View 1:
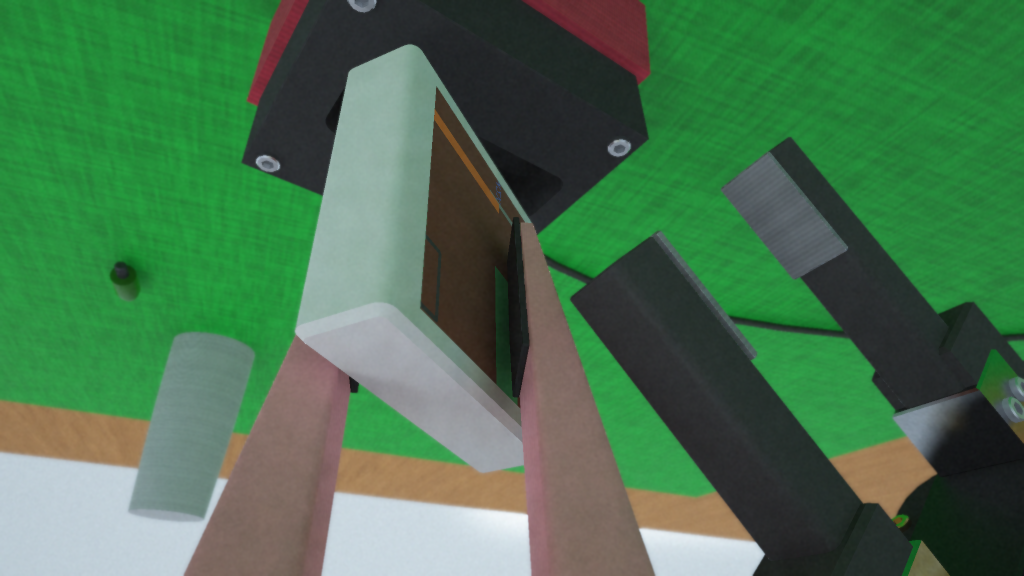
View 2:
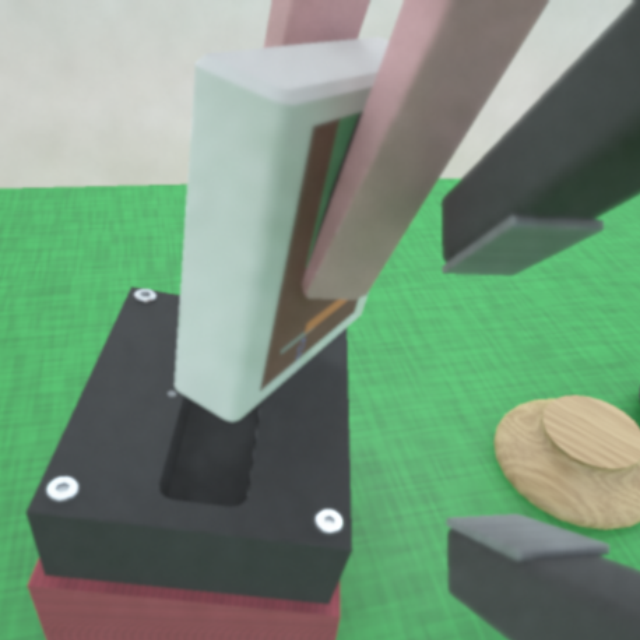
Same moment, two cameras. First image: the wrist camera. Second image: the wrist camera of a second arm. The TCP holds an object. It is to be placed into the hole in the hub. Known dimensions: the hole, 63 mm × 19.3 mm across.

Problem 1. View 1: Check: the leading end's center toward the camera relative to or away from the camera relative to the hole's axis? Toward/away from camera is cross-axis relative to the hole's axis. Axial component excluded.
Toward
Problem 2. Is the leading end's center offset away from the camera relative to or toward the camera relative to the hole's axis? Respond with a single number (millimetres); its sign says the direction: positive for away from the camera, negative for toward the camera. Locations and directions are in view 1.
-13.8
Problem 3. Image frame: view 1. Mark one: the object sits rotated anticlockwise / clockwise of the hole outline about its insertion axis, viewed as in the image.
clockwise
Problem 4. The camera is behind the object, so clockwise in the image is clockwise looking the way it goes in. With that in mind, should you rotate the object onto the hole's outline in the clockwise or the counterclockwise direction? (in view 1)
Rotate it in the counterclockwise direction.
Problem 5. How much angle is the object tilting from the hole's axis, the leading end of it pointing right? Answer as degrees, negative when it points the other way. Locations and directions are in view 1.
0.3
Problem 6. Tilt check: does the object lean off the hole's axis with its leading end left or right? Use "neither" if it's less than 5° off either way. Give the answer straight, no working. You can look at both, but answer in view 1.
neither
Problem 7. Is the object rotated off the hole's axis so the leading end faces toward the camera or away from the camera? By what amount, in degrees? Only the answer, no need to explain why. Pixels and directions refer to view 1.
2.3° away
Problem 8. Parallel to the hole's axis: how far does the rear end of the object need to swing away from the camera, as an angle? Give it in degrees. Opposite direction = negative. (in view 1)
2.3
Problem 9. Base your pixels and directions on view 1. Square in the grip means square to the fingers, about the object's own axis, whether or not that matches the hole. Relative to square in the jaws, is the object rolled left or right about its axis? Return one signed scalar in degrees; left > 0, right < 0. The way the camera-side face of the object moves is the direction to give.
30.8
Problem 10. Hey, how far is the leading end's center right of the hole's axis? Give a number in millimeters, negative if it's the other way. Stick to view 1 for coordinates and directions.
0.5
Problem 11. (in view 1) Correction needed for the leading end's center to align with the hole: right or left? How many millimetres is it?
0.5 mm left
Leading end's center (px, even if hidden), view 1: (453, 158)
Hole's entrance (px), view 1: (451, 156)
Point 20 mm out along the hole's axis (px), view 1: (449, 214)
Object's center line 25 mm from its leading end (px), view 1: (449, 241)
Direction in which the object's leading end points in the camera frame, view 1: [-0.02, -0.80, 0.60]
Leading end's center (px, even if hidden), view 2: (280, 347)
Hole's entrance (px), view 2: (222, 402)
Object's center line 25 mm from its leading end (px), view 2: (299, 257)
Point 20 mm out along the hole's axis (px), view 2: (228, 340)
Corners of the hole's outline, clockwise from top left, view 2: (204, 322), (270, 333), (246, 509), (155, 497)
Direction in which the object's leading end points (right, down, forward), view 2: [-0.23, 0.70, 0.67]
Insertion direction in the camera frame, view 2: [-0.20, 0.69, 0.70]
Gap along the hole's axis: 15.1 mm
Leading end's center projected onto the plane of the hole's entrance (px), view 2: (272, 392)
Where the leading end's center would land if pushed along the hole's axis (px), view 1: (454, 114)
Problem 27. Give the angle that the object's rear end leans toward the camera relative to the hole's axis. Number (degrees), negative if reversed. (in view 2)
-1.4
